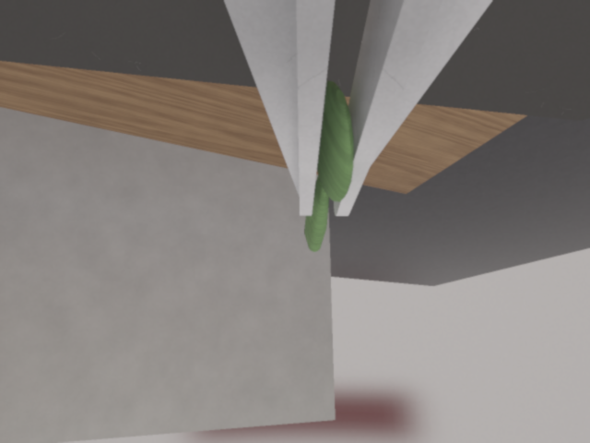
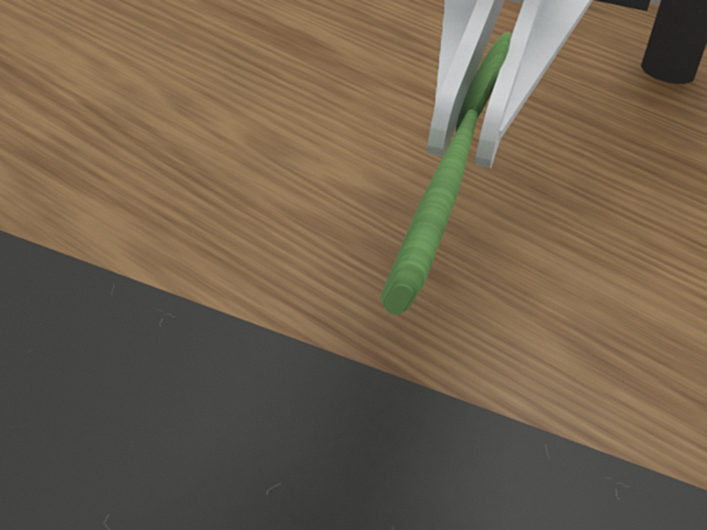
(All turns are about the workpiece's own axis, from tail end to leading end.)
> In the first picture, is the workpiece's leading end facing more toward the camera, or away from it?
away
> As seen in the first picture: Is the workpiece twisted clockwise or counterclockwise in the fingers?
counterclockwise
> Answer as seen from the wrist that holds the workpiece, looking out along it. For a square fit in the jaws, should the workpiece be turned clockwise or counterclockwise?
clockwise
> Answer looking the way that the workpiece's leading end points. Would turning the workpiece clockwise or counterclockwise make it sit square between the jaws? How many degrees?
clockwise, 16.2 deg
